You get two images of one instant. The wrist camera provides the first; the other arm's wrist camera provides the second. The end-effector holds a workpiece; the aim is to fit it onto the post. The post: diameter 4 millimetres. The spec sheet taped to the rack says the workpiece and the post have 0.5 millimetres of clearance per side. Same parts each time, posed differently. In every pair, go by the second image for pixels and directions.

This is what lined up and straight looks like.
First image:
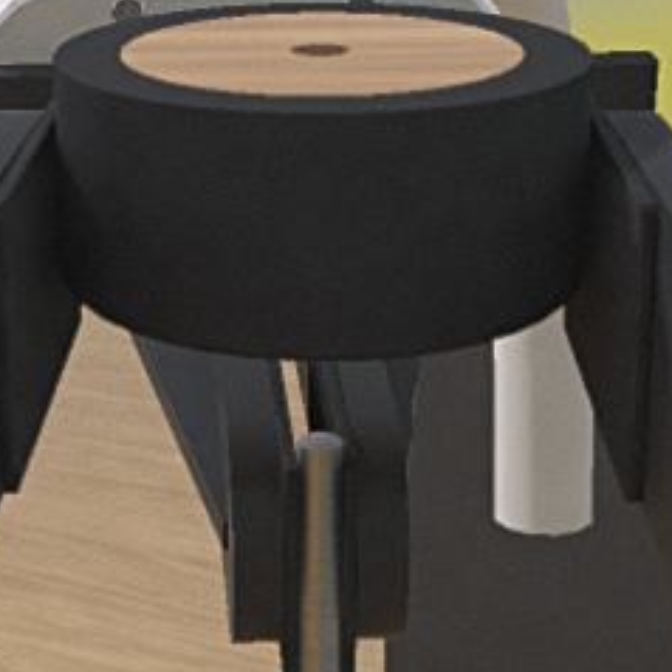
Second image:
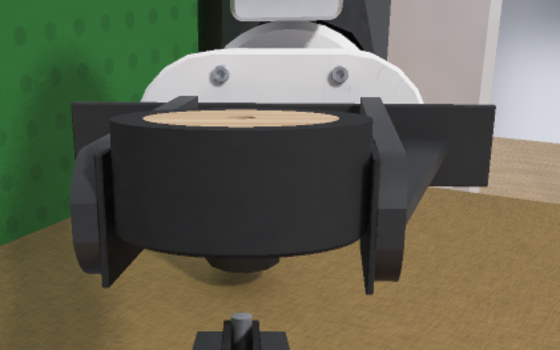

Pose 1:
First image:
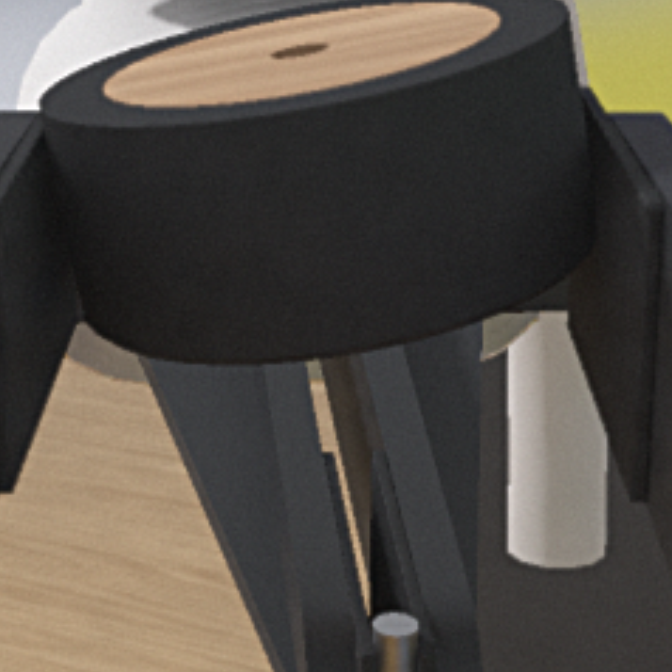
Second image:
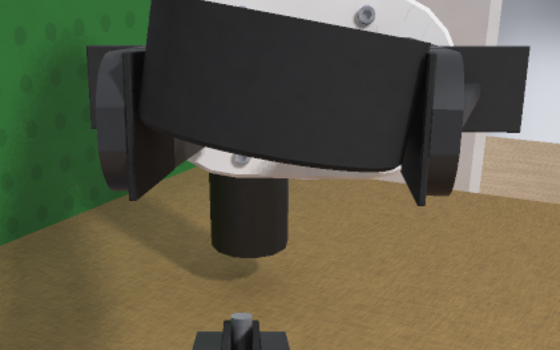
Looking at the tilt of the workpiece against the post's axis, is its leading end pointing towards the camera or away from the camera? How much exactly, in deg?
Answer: away, 2 deg
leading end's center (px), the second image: (269, 140)
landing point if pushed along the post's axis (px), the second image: (267, 322)
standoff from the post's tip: 31.2 mm

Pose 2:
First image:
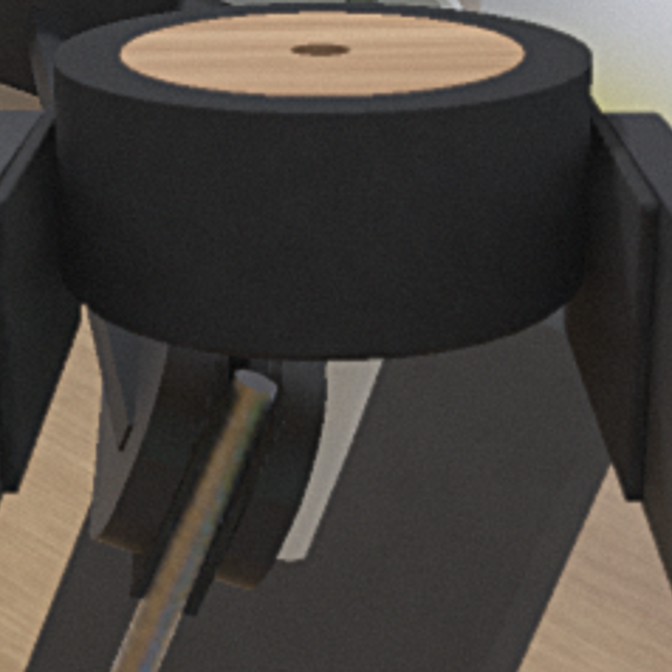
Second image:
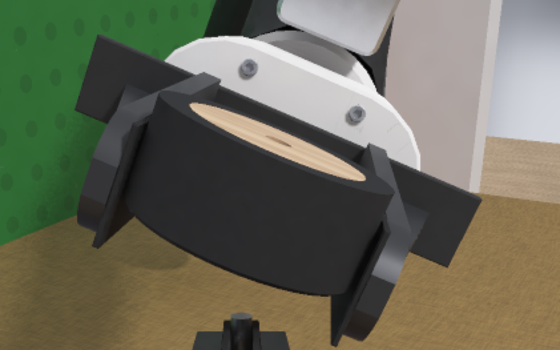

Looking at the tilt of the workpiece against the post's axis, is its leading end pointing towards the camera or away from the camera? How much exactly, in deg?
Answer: away, 2 deg
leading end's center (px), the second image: (238, 241)
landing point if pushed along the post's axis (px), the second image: (238, 310)
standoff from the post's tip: 12.8 mm
